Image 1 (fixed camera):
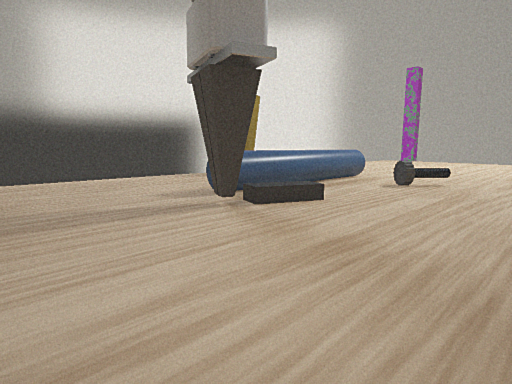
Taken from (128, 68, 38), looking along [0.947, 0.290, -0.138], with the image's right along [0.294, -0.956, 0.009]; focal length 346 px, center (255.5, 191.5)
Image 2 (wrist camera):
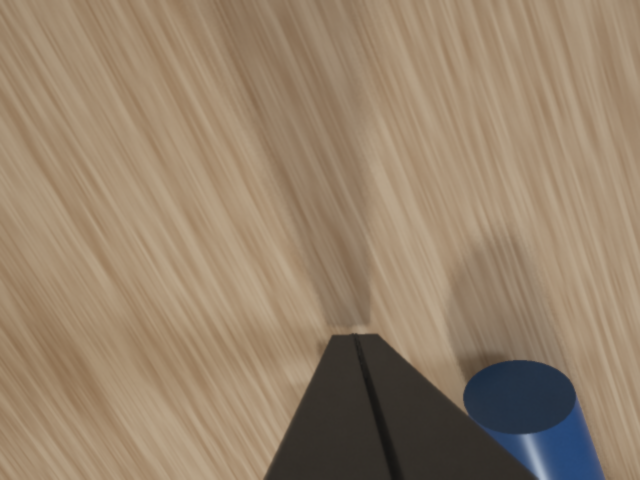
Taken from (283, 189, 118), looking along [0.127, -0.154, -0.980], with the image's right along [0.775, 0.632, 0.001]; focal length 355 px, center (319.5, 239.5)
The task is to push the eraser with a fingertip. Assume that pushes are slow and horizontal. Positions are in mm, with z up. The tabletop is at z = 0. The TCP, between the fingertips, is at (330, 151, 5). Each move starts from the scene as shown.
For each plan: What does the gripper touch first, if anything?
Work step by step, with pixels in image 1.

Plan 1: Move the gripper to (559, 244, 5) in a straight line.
Path of the gripper's tip: (224, 195) to (225, 168)
Height above the table: 5 mm to 5 mm
After 30 mm, a finger hits the rod at (228, 156).
Answer: The rod

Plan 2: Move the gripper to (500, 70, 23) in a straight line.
Path of the gripper's tip: (224, 195) to (360, 159)
Height above the table: 5 mm to 23 mm
After 13 mm, a finger hits the eraser at (244, 183).
Answer: The eraser

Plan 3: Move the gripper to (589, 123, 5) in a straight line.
Path of the gripper's tip: (224, 195) to (318, 169)
Height above the table: 5 mm to 5 mm
After 16 mm, a finger hits the eraser at (247, 184).
Answer: The eraser
